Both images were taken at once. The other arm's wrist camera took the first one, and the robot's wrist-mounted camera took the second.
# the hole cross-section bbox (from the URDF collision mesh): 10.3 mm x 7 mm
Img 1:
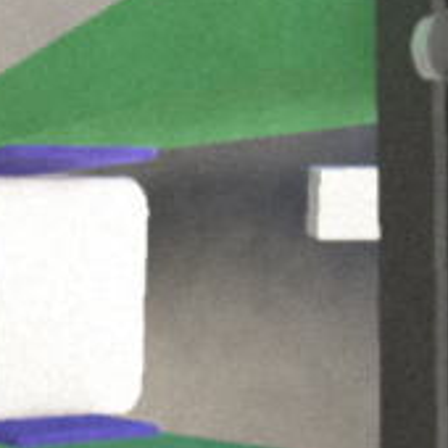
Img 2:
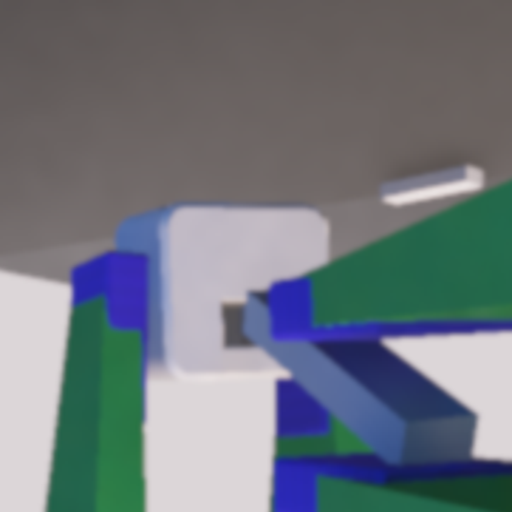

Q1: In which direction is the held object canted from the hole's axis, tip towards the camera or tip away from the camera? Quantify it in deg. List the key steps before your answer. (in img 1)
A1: Tip at (313, 203)
10 mm back along its center line: (389, 202)
If it were straight, that would be at (374, 203)
The difference has a component of 19.3 px towards the camera
At about 5.09 px/mm, that's 19.3 / 5.09 = 3.8 mm
Its tail end leans asin(3.8 / 10) = 22° that way, so its tip points away from the camera
So: Away, 22 deg

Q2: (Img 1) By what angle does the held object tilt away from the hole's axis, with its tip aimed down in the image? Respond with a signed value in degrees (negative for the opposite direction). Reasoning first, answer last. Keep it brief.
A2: Tip at (313, 203)
10 mm back along its center line: (389, 202)
If it were straight, that would be at (374, 203)
The difference has a component of 0.7 px down in the image
At about 7.41 px/mm, that's 0.7 / 7.41 = 0.1 mm
Its tail end leans asin(0.1 / 10) = 1° that way, so its tip points up in the image
So: -1

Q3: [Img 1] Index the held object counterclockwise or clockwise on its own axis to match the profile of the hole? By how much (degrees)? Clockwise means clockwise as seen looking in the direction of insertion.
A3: Clockwise, 3 deg

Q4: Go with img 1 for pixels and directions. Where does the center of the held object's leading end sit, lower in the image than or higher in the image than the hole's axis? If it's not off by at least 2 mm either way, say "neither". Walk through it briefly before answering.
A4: Tip at (313, 203), hole at (112, 293)
Gap along the axis ≈ 30.7 mm
Pushed straight in, it lands at (111, 202)
Its miss has a component of 91.0 px up in the image
Scale that way ≈ 7.96 px/mm
Offset = 91.0 / 7.96 = 11.4 mm
So: Higher

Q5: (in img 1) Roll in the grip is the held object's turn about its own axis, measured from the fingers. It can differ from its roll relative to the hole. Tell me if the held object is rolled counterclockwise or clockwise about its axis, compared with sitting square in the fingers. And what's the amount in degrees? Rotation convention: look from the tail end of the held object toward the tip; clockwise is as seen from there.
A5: Counterclockwise, 3 deg
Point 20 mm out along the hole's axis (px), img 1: (246, 290)
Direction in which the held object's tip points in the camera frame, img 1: [-1.00, 0.00, 0.03]
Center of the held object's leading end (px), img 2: (276, 309)
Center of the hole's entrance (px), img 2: (254, 323)
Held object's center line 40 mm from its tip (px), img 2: (429, 435)
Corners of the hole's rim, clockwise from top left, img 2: (222, 301), (283, 300), (284, 345), (224, 347)
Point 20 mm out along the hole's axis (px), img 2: (315, 318)
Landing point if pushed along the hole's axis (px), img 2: (185, 319)
